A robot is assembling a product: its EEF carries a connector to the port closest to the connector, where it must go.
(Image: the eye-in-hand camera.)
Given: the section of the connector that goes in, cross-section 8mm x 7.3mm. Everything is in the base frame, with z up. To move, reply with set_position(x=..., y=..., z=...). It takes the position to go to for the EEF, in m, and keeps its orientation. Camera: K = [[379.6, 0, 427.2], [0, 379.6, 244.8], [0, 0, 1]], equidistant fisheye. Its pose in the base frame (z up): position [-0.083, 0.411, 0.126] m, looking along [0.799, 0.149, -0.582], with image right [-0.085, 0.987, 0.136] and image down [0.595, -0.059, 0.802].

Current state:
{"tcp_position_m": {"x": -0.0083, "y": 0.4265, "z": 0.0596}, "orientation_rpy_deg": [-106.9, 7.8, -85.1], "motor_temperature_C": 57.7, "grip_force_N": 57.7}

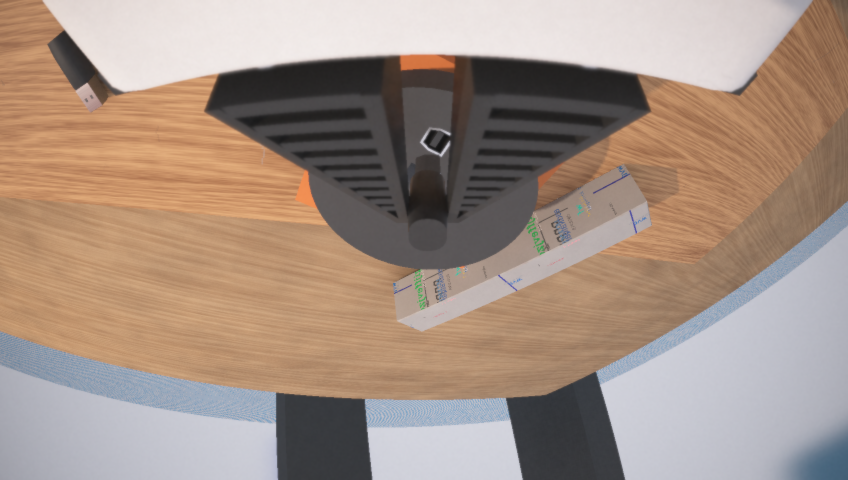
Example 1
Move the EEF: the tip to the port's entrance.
set_position(x=-0.0089, y=0.4311, z=0.0478)
